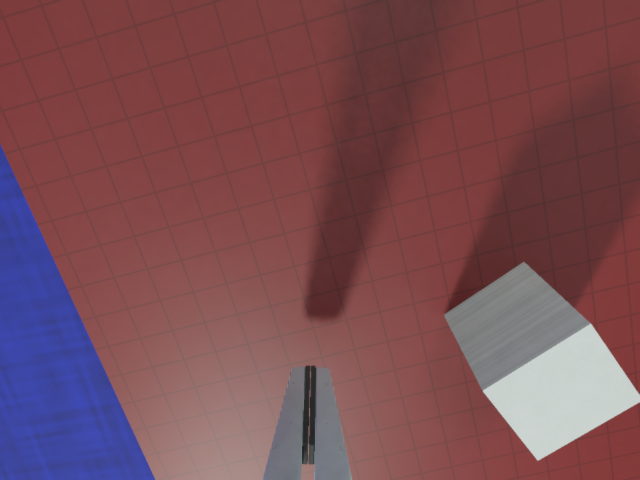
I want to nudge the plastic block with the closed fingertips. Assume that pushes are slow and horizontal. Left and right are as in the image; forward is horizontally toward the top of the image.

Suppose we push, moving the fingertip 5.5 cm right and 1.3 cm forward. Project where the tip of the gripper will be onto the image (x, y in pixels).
[496, 335]

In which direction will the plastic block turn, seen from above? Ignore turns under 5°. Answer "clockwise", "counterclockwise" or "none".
clockwise
